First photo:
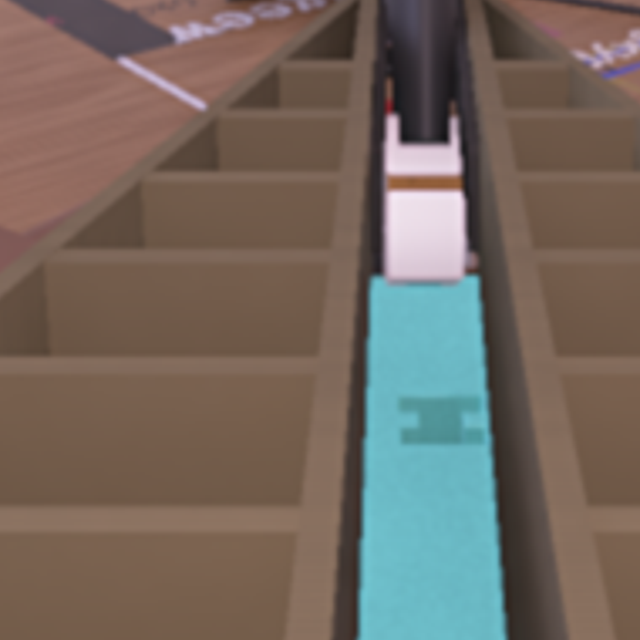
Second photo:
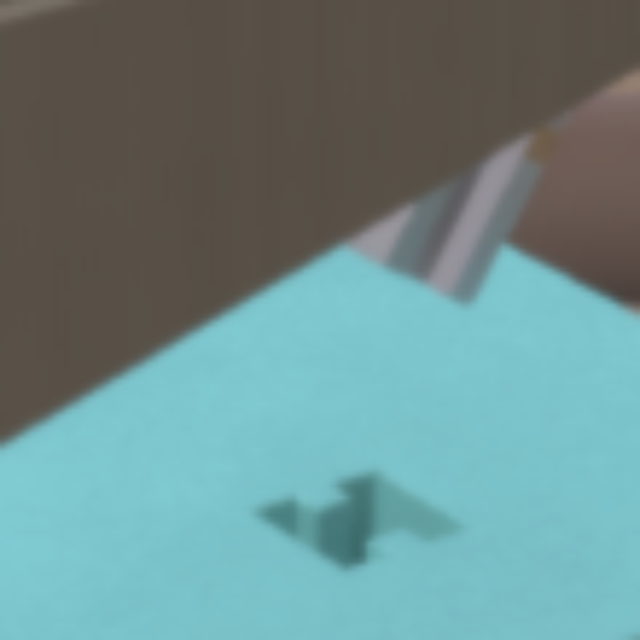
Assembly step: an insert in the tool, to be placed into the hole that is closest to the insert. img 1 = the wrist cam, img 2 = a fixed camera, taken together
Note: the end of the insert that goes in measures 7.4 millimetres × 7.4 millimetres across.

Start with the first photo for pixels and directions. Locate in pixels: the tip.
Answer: (423, 283)
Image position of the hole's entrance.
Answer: (441, 419)
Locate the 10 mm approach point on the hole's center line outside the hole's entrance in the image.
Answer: (442, 330)
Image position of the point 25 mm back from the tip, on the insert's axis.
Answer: (421, 40)
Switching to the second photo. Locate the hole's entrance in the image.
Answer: (360, 518)
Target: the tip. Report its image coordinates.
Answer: (383, 264)
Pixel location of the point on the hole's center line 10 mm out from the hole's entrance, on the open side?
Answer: (362, 350)
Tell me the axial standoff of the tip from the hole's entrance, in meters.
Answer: 0.0137 m
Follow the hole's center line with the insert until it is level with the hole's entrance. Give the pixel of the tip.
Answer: (380, 493)
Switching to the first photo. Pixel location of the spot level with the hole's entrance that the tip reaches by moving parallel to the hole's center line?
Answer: (423, 404)
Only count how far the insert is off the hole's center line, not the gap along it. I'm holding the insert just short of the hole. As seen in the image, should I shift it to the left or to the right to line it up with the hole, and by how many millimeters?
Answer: To the right, 1.9 mm
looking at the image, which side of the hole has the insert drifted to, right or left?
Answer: left
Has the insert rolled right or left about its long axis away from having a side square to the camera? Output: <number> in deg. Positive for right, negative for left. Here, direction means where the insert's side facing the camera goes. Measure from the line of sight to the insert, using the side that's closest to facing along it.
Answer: 3
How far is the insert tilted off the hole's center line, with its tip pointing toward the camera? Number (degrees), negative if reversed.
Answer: 34
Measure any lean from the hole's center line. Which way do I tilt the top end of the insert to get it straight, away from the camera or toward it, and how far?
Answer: Toward the camera, 34 degrees
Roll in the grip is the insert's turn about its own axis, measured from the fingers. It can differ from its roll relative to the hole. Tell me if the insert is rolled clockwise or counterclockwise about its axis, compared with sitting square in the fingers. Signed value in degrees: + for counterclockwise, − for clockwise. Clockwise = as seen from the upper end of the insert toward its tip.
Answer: 3
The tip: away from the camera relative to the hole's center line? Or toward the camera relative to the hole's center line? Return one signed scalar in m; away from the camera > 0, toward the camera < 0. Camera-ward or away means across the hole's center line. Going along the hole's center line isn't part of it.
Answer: 0.0026
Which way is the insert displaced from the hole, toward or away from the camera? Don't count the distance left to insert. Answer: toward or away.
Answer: away
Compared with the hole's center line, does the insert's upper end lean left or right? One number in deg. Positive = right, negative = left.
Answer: -1
